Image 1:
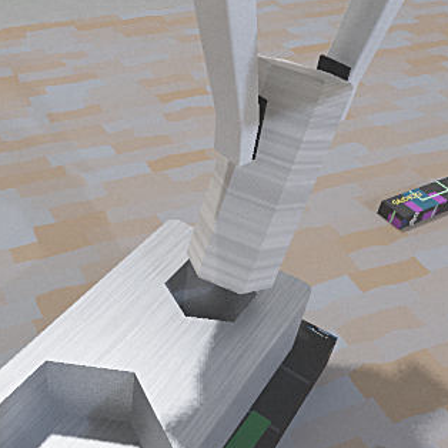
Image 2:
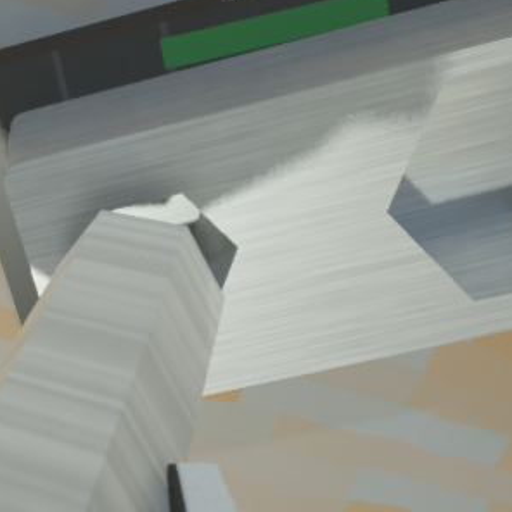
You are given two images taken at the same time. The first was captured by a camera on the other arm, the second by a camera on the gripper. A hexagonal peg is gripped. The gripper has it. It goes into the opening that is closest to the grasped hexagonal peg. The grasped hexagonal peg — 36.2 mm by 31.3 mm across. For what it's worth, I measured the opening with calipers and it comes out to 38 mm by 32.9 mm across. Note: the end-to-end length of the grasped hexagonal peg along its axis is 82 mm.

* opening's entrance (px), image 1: (210, 288)

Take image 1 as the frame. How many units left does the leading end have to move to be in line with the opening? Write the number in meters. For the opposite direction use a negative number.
+0.0053

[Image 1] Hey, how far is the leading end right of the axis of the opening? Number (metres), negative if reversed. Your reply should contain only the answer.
+0.0053
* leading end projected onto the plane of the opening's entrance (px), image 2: (136, 254)
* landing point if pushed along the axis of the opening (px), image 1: (224, 288)

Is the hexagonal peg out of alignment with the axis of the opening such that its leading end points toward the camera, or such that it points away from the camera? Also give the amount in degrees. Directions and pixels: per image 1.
toward, 19°

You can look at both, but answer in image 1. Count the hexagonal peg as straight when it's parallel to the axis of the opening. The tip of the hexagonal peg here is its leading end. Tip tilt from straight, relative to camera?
19° toward the camera.
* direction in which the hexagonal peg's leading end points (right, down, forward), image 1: [-0.24, 0.89, 0.39]
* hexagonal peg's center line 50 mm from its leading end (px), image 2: (67, 452)

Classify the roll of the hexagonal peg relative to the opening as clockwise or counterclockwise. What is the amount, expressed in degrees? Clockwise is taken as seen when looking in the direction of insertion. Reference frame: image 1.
clockwise, 17°

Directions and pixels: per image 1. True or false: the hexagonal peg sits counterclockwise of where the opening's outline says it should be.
False.
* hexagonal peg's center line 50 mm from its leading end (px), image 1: (270, 155)
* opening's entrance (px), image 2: (156, 266)
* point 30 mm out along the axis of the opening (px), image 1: (220, 234)
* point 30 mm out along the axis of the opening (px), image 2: (178, 346)

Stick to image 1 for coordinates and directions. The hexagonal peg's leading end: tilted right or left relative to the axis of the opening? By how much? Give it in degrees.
left, 8°

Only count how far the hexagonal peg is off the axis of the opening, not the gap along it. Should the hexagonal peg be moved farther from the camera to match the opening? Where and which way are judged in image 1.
No

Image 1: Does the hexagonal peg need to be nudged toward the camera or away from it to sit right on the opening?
Toward it
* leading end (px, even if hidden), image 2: (141, 276)
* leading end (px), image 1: (227, 271)
